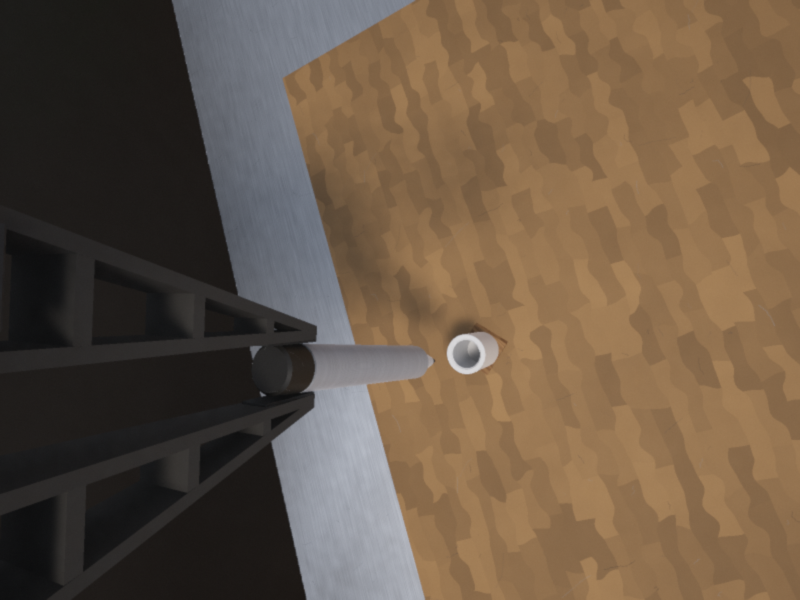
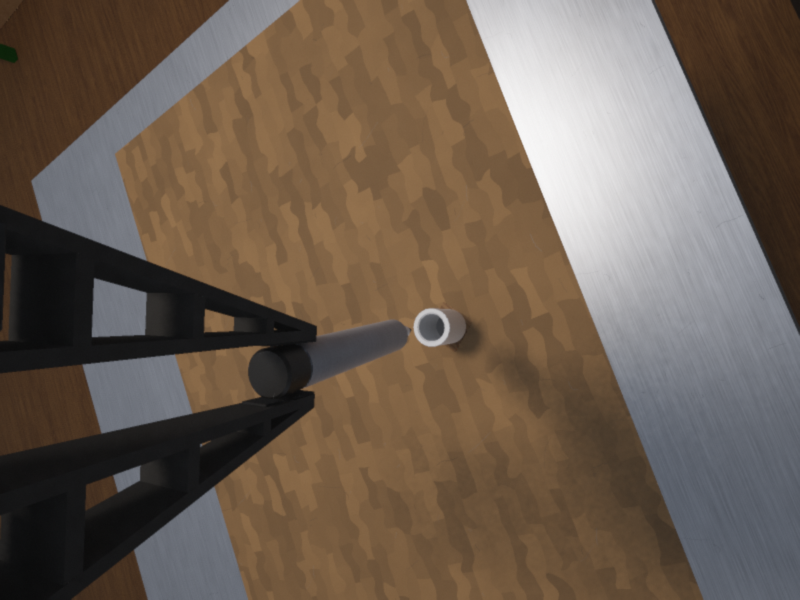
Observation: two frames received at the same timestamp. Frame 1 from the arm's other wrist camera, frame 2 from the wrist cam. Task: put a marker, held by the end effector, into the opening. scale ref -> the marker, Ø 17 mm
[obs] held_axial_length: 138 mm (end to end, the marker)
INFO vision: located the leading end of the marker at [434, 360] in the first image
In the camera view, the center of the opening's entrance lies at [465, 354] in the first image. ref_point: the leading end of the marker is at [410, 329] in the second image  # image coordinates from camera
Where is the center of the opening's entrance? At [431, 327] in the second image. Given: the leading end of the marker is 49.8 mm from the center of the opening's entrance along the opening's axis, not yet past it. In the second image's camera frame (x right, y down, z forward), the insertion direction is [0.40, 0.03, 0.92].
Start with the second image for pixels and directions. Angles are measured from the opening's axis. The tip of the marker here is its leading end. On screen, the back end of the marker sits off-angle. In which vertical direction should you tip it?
Up
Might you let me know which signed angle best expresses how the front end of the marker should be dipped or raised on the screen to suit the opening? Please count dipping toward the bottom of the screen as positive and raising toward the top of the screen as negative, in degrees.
+4.5°
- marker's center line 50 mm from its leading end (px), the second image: [376, 340]
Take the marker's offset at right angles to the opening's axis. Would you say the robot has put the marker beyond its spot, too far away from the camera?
No
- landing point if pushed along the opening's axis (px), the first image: [459, 353]
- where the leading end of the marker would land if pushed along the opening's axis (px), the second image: [437, 327]
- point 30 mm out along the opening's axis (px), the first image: [452, 358]
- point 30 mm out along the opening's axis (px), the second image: [415, 328]
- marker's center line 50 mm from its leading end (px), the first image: [394, 363]
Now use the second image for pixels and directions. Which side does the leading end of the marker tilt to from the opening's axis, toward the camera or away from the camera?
away
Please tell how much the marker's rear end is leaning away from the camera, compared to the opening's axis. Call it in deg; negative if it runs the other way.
-2.4
